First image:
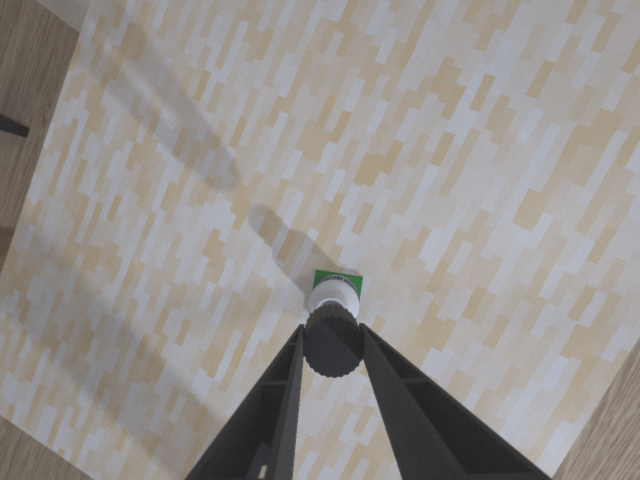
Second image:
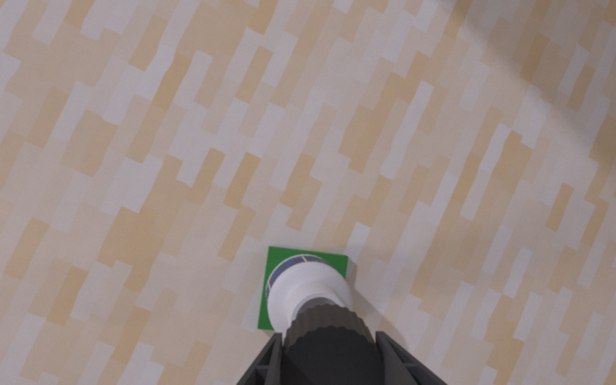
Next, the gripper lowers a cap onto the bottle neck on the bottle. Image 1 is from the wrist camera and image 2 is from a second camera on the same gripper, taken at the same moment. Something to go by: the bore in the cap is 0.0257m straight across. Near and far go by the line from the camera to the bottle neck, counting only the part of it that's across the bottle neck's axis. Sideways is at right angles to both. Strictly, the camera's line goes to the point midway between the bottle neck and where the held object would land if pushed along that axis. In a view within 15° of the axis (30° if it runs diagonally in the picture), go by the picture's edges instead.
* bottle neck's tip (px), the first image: (331, 314)
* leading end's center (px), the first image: (331, 330)
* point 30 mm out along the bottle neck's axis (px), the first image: (327, 334)
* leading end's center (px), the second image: (328, 348)
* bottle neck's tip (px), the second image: (319, 321)
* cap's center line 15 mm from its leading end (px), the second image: (331, 370)
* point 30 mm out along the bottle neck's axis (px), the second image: (336, 353)
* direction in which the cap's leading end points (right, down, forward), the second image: [-0.01, -0.02, 1.00]
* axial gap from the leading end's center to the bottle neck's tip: 25 mm
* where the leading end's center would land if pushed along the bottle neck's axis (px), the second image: (315, 322)
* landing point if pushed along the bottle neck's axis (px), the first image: (334, 314)

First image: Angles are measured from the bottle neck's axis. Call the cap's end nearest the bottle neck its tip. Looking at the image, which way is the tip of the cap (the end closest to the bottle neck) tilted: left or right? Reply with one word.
left

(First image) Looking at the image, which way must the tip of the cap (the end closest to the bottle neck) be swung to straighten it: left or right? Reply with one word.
right

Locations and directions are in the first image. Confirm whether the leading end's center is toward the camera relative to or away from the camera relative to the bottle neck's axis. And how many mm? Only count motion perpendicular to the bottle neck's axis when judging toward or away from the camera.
toward, 1 mm

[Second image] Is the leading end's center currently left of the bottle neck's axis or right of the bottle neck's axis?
left

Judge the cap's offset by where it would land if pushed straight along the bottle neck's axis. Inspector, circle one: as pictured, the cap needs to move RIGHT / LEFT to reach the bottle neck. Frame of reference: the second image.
Right

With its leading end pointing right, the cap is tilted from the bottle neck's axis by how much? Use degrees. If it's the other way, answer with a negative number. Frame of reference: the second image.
+8

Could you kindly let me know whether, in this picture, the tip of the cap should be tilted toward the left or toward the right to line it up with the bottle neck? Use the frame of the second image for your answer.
The tip should be tilted toward the left.
